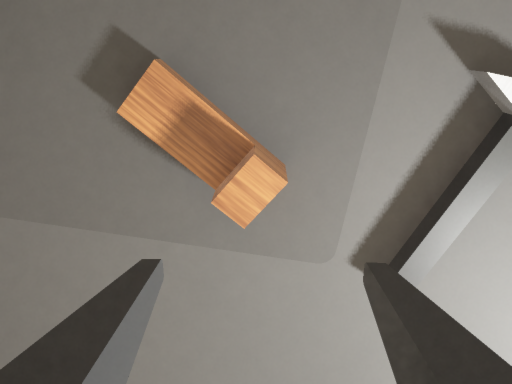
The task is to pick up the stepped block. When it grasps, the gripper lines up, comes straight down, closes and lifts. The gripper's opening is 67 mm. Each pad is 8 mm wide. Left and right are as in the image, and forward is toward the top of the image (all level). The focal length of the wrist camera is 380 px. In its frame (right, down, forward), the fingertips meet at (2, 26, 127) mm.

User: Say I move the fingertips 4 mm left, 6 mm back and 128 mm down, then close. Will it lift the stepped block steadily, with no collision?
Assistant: Yes.

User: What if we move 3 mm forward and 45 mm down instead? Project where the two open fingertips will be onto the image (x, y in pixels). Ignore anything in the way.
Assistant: (188, 205) and (339, 207)

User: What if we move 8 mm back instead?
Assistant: (165, 287) and (361, 290)

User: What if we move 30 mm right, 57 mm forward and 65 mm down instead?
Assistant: (257, 77) and (411, 78)
